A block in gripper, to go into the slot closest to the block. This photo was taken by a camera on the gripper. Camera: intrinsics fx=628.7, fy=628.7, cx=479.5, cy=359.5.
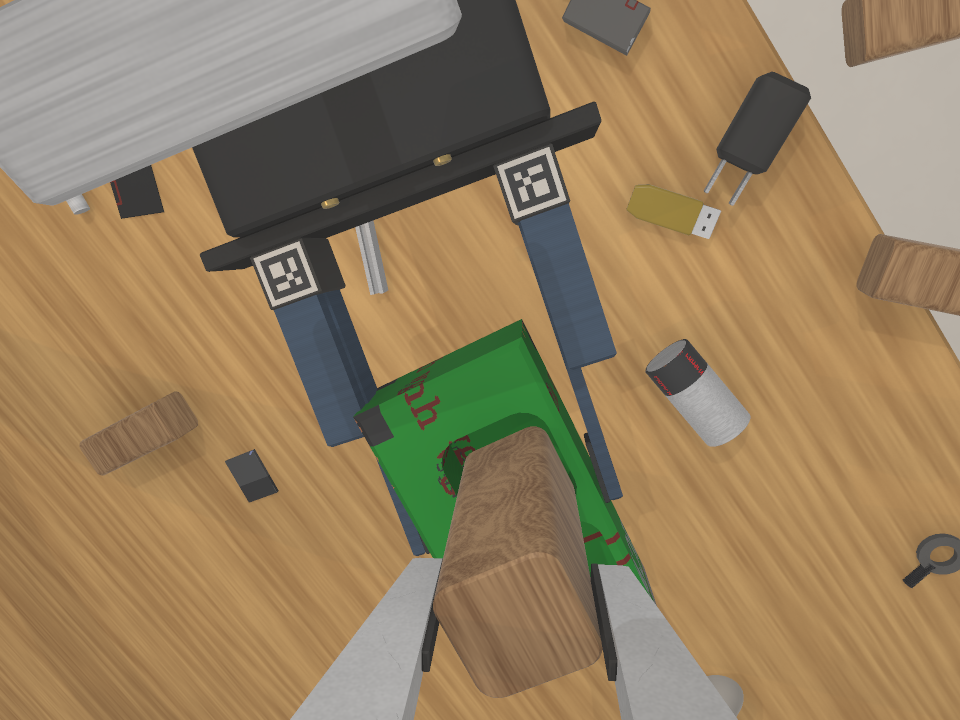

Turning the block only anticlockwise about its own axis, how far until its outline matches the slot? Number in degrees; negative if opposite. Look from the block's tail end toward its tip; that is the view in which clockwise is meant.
0
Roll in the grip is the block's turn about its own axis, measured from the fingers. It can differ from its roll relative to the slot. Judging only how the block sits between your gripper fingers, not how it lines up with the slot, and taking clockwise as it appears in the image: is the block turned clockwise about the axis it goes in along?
No
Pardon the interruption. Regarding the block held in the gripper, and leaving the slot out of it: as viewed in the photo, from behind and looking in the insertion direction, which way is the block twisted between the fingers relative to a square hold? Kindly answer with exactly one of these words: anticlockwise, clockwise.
anticlockwise
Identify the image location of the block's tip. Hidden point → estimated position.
(519, 477)
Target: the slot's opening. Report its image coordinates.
(509, 476)
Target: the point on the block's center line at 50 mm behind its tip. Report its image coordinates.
(518, 574)
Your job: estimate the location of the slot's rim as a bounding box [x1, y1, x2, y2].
[431, 403, 586, 545]
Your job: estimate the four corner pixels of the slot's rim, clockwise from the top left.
(431, 450), (536, 403), (586, 502), (483, 545)
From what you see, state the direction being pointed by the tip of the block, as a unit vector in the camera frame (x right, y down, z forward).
[0.07, -0.24, 0.97]
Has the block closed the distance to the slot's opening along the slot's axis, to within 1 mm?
yes
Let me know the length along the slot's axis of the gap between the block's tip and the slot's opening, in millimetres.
0.5 mm
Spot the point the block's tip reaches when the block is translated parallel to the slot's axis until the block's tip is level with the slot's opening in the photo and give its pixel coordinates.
(519, 476)
